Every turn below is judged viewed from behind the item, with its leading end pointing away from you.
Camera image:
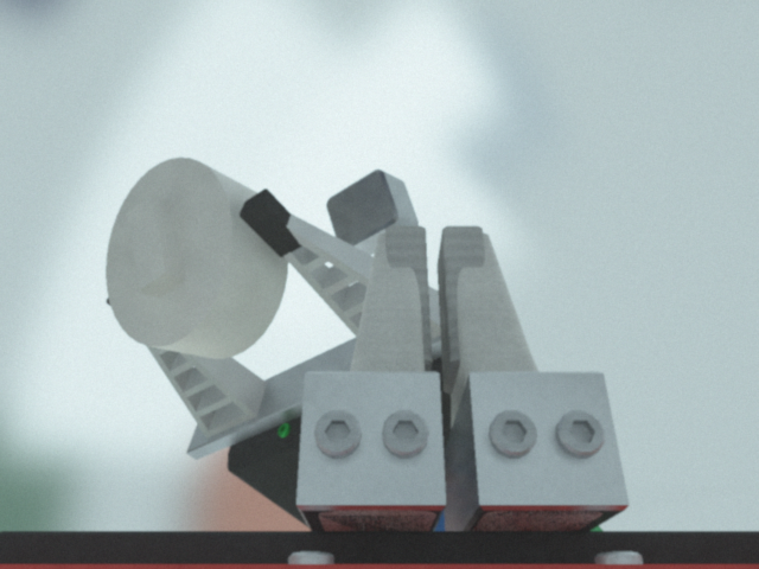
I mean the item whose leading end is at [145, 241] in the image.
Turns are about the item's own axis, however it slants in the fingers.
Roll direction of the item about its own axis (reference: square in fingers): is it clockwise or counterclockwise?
Clockwise
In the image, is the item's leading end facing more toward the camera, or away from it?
Toward
